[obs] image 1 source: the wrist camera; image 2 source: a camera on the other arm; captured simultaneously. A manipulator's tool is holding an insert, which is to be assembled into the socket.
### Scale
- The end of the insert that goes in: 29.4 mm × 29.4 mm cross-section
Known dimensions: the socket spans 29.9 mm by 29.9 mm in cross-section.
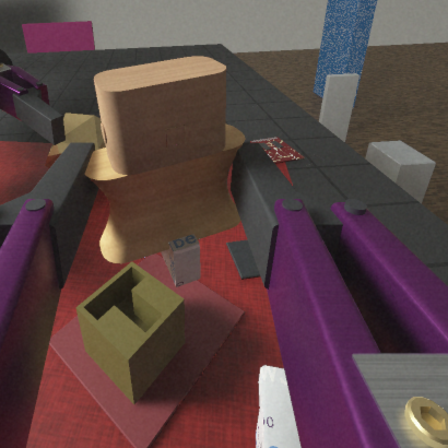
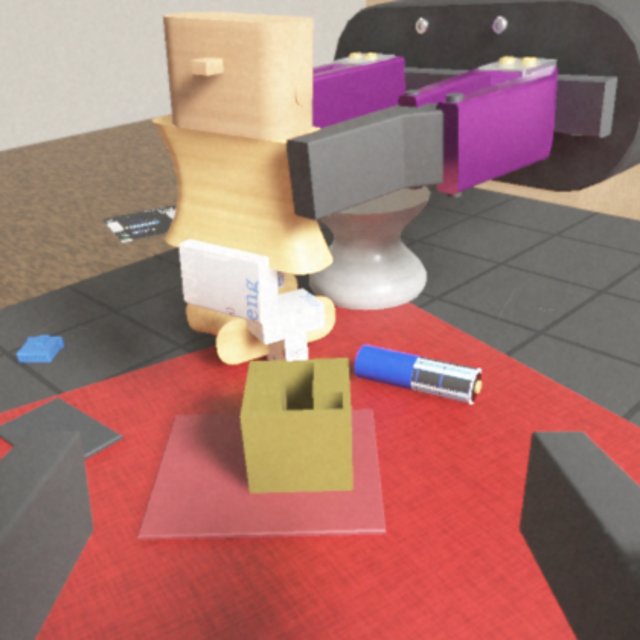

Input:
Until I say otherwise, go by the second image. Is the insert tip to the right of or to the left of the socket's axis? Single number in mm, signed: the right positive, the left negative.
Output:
-13.6
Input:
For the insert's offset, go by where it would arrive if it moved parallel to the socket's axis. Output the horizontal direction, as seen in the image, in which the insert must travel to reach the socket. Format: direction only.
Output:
right
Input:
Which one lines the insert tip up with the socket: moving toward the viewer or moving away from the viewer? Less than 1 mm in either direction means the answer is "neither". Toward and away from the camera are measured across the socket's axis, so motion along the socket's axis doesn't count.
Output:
toward
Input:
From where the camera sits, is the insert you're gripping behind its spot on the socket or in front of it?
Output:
Behind
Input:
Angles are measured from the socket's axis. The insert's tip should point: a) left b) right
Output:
b
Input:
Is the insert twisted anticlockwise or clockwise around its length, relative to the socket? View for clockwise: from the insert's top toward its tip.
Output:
clockwise
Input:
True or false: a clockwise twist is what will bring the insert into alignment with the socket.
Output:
False
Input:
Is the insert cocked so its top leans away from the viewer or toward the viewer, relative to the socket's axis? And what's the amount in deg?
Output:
0.1° toward
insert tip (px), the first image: (175, 256)
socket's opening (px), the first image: (130, 303)
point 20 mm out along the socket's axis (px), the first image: (126, 271)
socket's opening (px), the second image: (297, 385)
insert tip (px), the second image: (248, 297)
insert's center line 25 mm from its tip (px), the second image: (245, 223)
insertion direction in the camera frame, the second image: [0.05, 0.83, 0.55]
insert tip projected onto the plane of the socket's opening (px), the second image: (255, 365)
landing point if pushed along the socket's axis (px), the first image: (176, 298)
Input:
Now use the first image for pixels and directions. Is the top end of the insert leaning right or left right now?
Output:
Left
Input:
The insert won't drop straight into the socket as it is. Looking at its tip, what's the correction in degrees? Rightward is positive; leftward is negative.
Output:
-2.3°
